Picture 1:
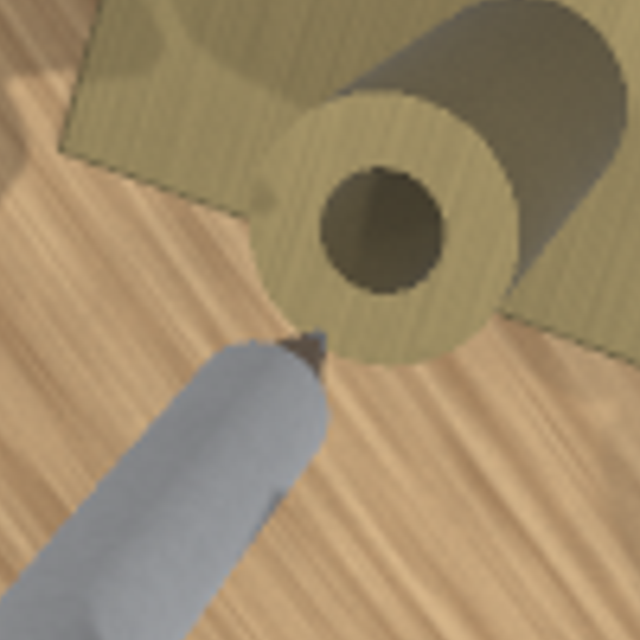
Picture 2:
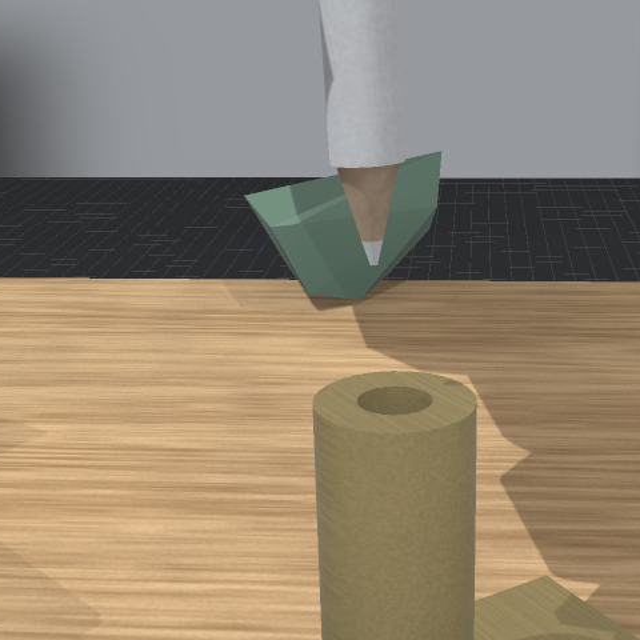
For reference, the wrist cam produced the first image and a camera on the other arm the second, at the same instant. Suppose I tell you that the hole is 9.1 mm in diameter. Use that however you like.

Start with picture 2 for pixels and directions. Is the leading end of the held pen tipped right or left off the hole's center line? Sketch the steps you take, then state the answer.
Leading end at (373, 264)
20 mm back along its center line: (363, 88)
If it were straight, that would be at (370, 89)
The difference has a component of 7.7 px left
At about 9.02 px/mm, that's 7.7 / 9.02 = 0.9 mm
Its rear end leans asin(0.9 / 20) = 3° that way, so its leading end points right
Answer: right
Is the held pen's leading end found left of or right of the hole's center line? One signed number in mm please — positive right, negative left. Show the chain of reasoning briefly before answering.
Leading end at (373, 264), hole at (394, 400)
Gap along the axis ≈ 16.4 mm
Pushed straight in, it lands at (376, 395)
Its miss has a component of 18.2 px left
Scale that way ≈ 8.31 px/mm
Offset = 18.2 / 8.31 = 2.2 mm
Answer: -2.2
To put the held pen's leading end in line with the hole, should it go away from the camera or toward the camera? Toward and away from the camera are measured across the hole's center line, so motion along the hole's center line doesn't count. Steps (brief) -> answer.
Picture 2: leading end at (373, 264), hole at (394, 400)
Picture 1: leading end at (320, 335), hole at (381, 231)
Let g be the gap along the axis, d the offset away from picture 2's camera, and s the offset to the right in picture 2
s ≈ -2.2 mm
In picture 2 it looks 15.8 mm out along the axis: 0.93 g + 0.38 d = 15.8
In picture 1 it looks 7.3 mm out along the axis: 0.35 g + 0.93 d - 0.06 s = 7.3
Solving: g = 16.4 mm, d = 1.6 mm
Answer: toward
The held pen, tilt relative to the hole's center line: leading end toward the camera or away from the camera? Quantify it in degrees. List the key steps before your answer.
If it were straight, the held pen would be seen about 74° from end-on
It's seen about 78° from end-on
Its rear end leans 78 - 74 = 4° away from the camera, so its leading end points toward the camera
Answer: toward, 4°
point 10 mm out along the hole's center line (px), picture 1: (342, 268)
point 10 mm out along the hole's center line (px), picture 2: (393, 321)
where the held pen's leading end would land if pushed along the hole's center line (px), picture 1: (385, 268)
